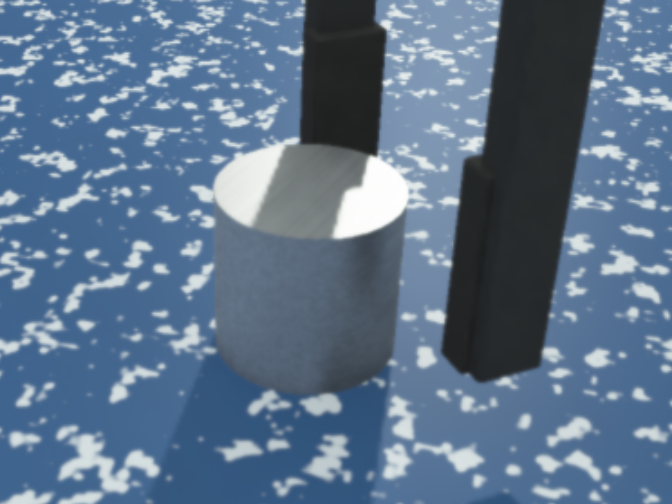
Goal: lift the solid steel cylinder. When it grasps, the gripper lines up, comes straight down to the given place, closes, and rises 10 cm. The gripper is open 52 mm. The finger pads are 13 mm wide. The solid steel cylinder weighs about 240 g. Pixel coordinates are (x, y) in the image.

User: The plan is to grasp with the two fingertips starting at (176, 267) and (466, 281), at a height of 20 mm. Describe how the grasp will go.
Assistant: It's held firmly, and lifts cleanly.
